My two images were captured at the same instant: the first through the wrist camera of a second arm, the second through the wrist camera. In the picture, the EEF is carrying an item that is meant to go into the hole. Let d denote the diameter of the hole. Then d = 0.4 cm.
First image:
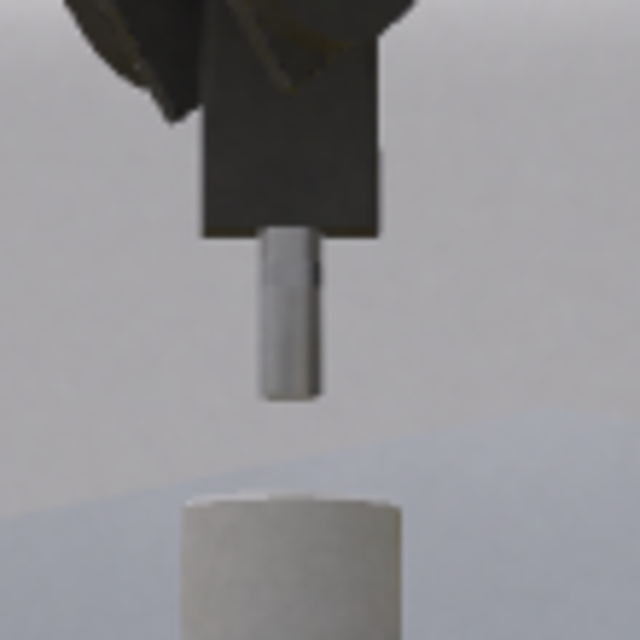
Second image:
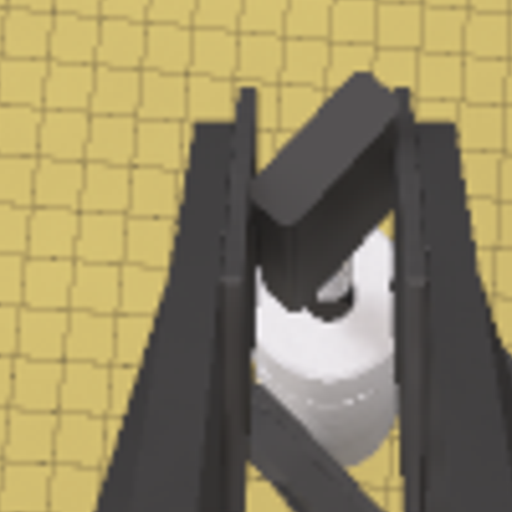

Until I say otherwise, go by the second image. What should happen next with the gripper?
It's lined up and straight, so slide it straight in.
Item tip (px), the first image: (290, 397)
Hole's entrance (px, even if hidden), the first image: (290, 501)
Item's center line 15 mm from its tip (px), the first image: (289, 133)
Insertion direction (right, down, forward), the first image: [0.00, 0.98, -0.20]
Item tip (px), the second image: (327, 275)
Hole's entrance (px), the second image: (328, 293)
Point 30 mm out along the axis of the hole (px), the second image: (328, 185)
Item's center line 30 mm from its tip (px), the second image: (325, 159)
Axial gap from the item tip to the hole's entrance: 6 mm
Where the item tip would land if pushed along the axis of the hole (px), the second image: (327, 293)
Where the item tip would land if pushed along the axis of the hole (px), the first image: (290, 501)
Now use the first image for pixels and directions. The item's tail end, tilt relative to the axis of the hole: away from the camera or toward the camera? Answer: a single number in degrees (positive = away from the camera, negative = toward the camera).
0
